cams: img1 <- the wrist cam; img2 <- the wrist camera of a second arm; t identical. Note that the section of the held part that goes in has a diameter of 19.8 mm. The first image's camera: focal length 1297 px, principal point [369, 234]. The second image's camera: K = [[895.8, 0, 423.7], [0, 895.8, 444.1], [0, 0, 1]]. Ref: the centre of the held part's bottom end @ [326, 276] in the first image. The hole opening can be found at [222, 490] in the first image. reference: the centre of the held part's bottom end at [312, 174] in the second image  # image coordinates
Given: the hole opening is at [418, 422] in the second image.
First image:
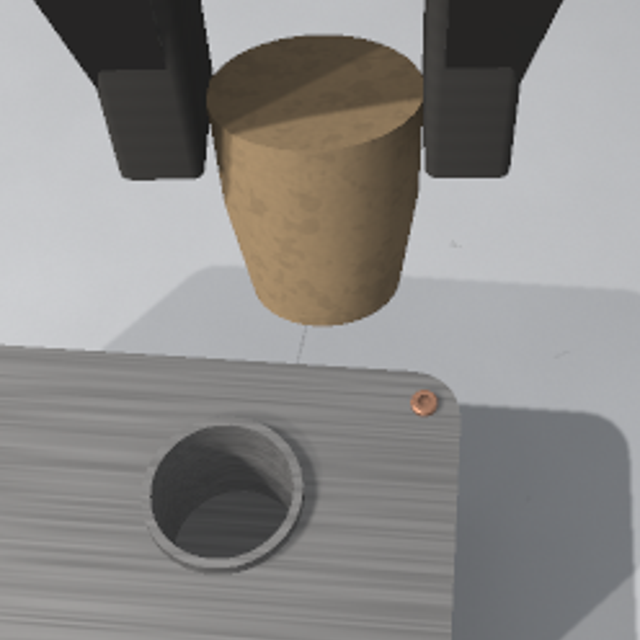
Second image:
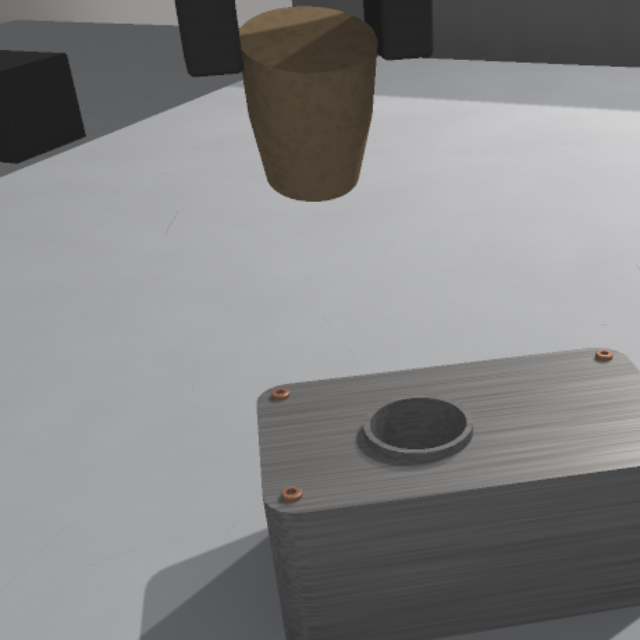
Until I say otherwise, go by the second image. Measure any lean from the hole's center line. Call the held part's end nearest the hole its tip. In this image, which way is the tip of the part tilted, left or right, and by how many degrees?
Left, 4 degrees
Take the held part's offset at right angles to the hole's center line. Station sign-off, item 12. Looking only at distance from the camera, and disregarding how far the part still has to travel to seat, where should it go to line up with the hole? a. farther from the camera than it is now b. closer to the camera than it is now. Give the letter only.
a
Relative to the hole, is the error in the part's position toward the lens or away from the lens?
Toward the lens
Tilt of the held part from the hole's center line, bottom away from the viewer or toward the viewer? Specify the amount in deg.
Away, 17°
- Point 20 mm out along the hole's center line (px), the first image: [205, 426]
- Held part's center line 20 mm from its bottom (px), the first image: [317, 119]
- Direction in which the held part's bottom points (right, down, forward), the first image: [0.03, 0.79, 0.62]
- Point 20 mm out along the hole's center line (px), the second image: [414, 336]
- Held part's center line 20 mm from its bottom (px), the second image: [308, 60]
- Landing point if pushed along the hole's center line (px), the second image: [339, 438]
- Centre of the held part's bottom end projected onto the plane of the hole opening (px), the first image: [342, 483]
